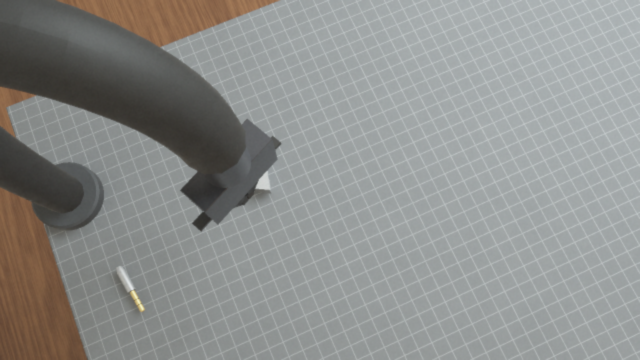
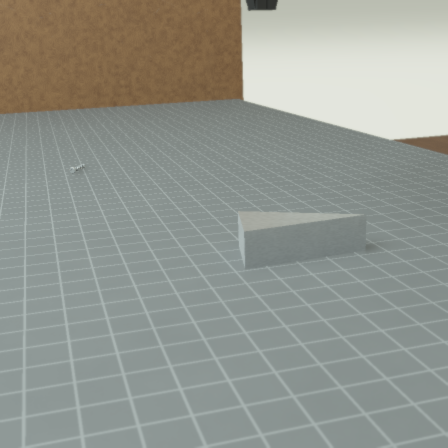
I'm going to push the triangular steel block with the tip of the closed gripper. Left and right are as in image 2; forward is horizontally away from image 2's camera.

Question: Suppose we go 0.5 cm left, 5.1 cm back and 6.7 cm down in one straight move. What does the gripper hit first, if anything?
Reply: Nothing
